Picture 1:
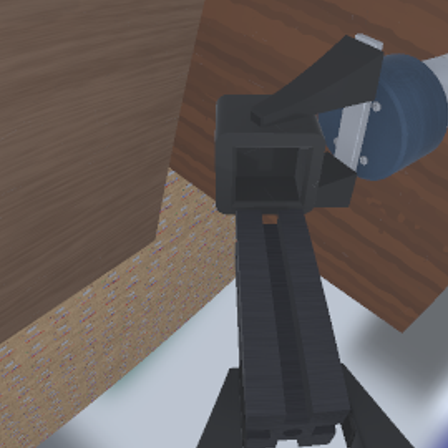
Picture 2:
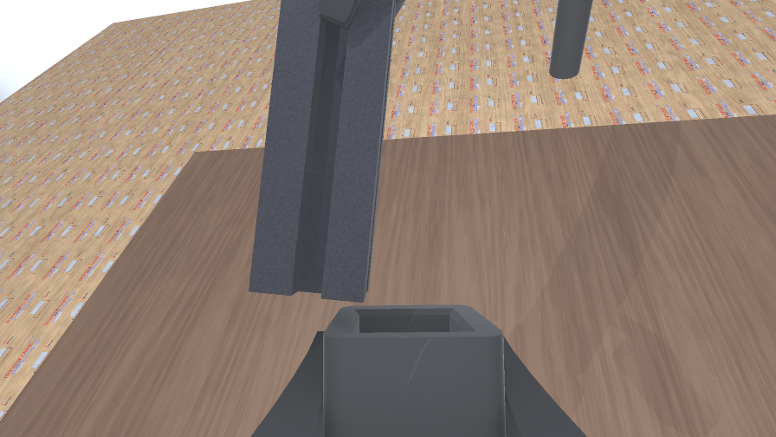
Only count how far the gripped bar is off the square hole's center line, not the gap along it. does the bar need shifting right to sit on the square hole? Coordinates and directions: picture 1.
yes
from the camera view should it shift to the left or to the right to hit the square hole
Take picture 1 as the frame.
to the right
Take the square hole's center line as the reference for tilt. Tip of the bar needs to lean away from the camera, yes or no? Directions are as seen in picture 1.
No
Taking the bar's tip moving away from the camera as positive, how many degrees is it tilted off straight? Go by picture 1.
6°
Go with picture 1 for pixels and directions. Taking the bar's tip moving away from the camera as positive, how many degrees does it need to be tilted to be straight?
-6°
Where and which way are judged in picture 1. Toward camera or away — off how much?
26 mm away from the camera.
